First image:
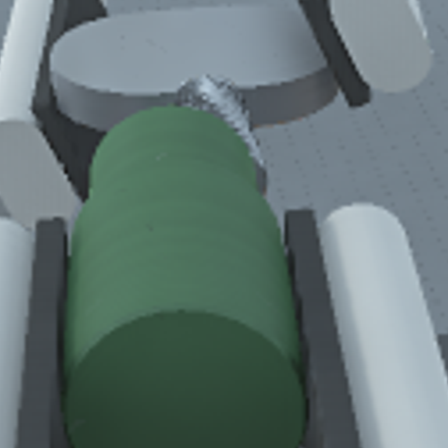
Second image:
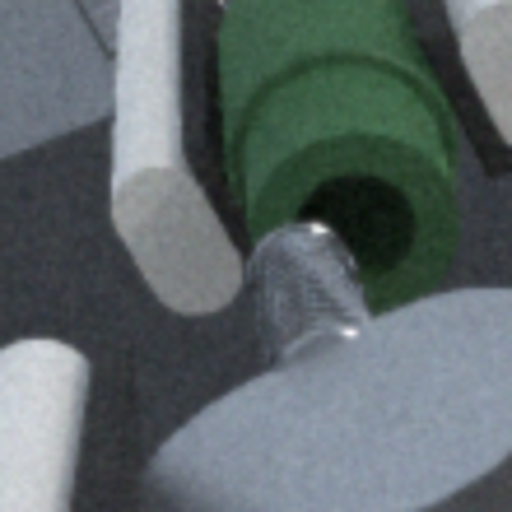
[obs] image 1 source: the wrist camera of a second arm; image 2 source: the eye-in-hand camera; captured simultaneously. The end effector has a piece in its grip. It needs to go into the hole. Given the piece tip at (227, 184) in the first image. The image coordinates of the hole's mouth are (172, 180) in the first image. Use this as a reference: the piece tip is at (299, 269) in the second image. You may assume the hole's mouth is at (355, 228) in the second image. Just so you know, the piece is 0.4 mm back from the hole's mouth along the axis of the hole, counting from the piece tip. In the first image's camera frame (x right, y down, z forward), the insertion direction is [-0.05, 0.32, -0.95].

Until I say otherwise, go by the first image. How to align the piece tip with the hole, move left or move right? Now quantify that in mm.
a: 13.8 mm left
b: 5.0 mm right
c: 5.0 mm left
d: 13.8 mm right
c

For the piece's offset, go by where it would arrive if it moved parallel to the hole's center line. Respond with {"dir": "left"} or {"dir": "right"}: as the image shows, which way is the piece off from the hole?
{"dir": "right"}

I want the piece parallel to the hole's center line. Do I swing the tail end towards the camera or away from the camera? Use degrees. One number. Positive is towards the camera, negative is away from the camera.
+1

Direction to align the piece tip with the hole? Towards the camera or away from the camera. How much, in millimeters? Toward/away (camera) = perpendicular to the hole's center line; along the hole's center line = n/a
Towards, 1.0 mm

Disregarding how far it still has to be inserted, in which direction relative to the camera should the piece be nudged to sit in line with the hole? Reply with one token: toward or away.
toward
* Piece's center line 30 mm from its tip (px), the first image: (191, 54)
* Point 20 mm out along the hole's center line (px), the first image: (167, 85)
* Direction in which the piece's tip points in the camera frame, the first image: [0.02, 0.29, -0.96]
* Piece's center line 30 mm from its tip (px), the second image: (365, 495)
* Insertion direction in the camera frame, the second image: [0.00, -0.32, 0.95]
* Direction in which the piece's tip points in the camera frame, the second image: [-0.07, -0.30, 0.95]
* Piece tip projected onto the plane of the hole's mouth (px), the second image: (298, 266)
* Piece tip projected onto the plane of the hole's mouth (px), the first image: (227, 186)

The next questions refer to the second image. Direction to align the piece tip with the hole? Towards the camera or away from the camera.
Towards

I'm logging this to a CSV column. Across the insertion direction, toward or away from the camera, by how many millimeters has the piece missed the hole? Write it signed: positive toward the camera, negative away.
-2.4
